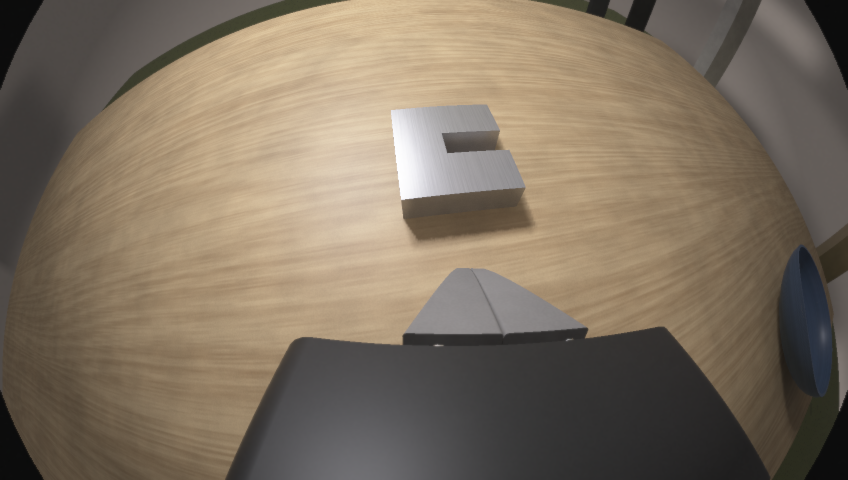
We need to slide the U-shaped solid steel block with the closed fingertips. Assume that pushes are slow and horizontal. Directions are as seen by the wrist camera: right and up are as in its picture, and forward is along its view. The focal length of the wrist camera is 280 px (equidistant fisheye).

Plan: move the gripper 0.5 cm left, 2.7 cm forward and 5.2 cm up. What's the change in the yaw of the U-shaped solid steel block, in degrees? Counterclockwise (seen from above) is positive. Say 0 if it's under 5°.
0
